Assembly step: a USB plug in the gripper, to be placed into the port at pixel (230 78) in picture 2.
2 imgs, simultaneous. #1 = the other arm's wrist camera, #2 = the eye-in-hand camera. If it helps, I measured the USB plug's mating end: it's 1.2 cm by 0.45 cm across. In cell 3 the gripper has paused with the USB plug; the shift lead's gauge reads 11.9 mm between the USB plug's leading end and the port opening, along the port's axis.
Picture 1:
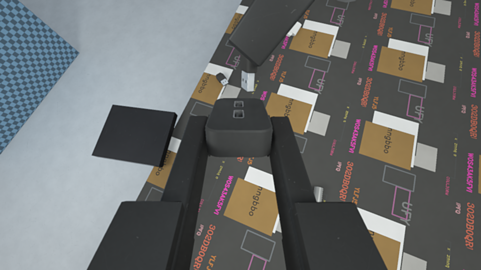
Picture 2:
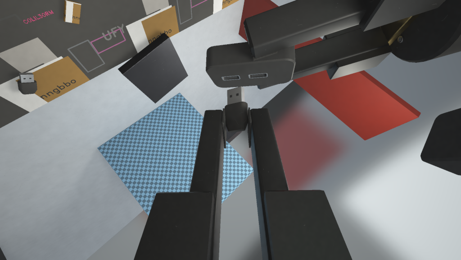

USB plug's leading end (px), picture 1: (247, 89)
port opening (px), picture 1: (238, 103)
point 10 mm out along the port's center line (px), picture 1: (238, 90)
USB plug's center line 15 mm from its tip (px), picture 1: (248, 66)
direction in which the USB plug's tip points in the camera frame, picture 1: [-0.02, 0.88, 0.48]
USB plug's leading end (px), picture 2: (235, 89)
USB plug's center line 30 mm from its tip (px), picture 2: (236, 129)
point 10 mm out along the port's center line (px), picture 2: (230, 90)
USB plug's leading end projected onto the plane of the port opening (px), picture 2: (235, 73)
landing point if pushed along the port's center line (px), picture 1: (246, 105)

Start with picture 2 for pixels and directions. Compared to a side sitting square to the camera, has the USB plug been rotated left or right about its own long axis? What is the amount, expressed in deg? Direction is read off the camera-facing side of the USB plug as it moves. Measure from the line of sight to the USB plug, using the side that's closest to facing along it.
Unclear from this view: probably between 37° left and 8° left. I'd look again from closer, or from another side.

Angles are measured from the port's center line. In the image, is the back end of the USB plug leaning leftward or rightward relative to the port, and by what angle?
Rightward, 2°

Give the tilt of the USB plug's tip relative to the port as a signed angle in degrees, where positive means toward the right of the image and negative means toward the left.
-2°

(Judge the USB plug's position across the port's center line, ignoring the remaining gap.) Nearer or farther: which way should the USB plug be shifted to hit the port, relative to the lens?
Farther

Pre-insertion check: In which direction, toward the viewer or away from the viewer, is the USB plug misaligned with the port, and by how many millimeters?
Toward the viewer, 6.6 mm

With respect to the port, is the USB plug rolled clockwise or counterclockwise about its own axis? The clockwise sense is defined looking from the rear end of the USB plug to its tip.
counterclockwise

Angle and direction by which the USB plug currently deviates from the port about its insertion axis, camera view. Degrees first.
19° counterclockwise

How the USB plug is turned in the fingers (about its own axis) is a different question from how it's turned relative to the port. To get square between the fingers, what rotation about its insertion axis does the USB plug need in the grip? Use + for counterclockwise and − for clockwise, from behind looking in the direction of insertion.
-29°

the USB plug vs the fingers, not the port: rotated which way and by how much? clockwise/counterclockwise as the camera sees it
counterclockwise, 29°

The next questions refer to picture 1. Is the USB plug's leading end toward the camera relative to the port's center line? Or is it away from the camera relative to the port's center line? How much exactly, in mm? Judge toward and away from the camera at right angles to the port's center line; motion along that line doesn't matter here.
toward, 4.7 mm

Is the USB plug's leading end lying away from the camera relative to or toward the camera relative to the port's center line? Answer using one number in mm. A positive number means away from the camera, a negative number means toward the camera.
-4.7
